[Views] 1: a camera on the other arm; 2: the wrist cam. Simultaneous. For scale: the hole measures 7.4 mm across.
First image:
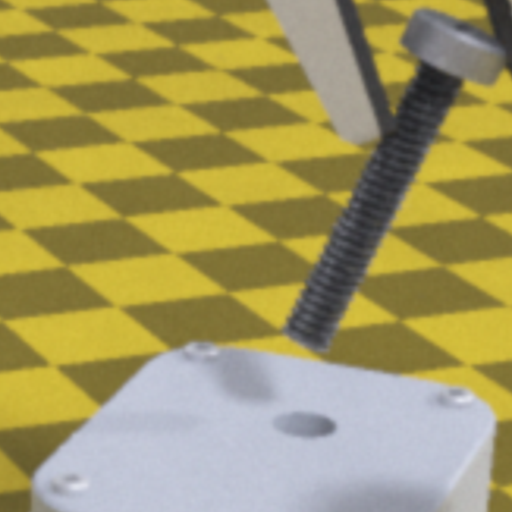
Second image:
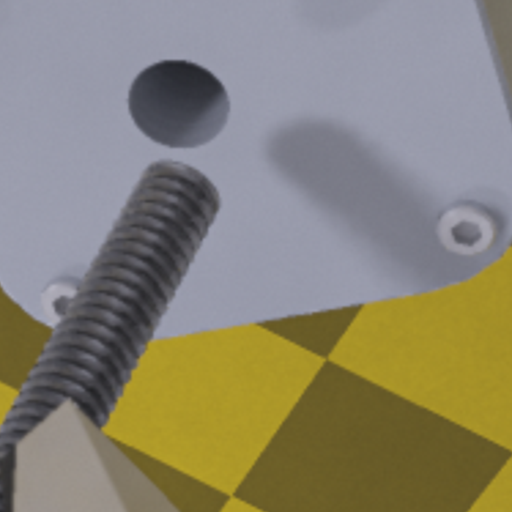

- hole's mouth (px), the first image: [304, 424]
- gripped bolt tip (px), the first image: [303, 340]
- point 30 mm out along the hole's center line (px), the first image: [321, 176]
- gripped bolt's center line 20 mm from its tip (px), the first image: [383, 185]
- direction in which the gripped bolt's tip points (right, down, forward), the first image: [-0.38, 0.87, 0.31]
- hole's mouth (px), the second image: [178, 104]
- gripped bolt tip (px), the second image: [182, 188]
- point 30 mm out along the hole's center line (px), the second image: [111, 349]
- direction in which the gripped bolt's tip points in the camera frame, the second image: [0.45, -0.67, 0.58]
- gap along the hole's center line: 9.7 mm
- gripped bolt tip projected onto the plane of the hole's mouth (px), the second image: [200, 118]
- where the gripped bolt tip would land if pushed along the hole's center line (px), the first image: [297, 418]
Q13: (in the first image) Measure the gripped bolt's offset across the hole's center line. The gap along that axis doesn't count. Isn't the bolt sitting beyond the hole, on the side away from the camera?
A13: Yes
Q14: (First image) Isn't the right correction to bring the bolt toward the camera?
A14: Yes
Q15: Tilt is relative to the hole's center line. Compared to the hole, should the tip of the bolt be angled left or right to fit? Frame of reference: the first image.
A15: Right.
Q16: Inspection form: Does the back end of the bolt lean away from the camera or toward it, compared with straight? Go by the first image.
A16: The back end leans 5.7° away from the camera.
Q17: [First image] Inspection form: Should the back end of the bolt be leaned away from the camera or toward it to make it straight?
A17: The back end should be leaned 5.7° toward the camera.
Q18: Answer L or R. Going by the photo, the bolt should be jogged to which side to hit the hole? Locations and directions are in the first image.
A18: R
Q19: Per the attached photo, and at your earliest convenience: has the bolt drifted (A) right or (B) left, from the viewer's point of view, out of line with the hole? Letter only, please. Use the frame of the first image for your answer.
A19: B
